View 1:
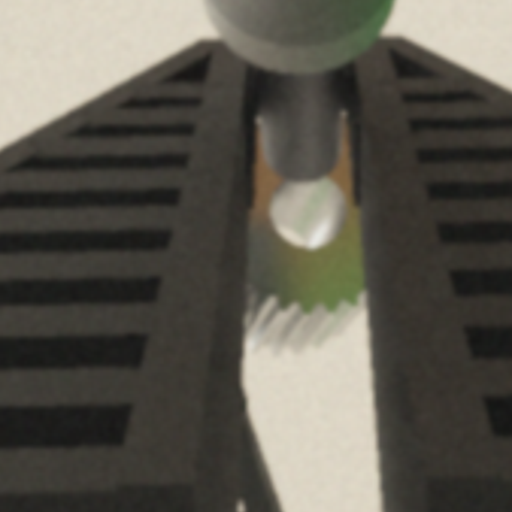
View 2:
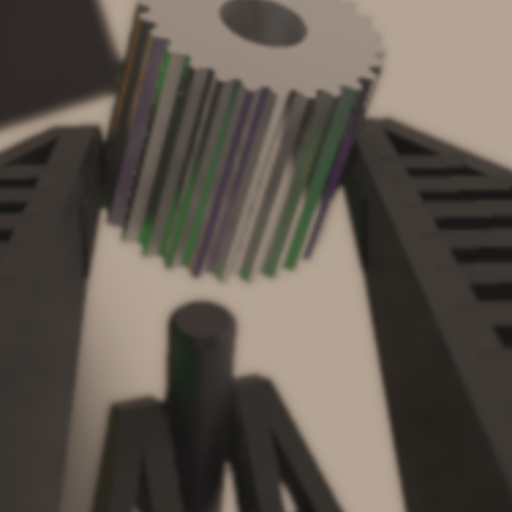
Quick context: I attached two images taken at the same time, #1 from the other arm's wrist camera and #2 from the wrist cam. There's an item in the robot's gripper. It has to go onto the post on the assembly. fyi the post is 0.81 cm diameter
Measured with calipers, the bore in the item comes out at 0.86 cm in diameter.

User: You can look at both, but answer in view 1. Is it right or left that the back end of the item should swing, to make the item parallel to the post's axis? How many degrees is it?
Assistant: right, 10°
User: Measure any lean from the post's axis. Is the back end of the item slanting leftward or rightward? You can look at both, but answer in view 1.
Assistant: It slants leftward.
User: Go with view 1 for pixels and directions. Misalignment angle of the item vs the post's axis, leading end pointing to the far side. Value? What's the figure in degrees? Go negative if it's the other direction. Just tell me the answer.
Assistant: 2
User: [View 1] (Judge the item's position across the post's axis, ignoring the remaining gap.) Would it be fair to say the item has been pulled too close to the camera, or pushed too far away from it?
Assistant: pulled
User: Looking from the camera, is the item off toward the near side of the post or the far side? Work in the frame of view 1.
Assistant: Near side
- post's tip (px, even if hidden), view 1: (302, 147)
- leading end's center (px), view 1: (308, 209)
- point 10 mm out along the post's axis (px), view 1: (303, 174)
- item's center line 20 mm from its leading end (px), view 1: (280, 255)
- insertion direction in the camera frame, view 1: [0.01, -0.31, -0.95]
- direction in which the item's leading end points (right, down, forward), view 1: [0.18, -0.34, -0.92]
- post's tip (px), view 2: (202, 317)
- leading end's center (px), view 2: (210, 204)
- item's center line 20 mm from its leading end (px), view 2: (256, 46)
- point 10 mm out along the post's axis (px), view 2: (206, 251)
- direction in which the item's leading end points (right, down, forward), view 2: [-0.24, 0.77, 0.58]
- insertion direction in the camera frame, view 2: [-0.07, 0.78, 0.62]
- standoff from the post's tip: 18 mm
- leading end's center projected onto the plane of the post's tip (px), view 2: (203, 329)
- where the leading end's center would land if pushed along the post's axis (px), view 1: (308, 163)
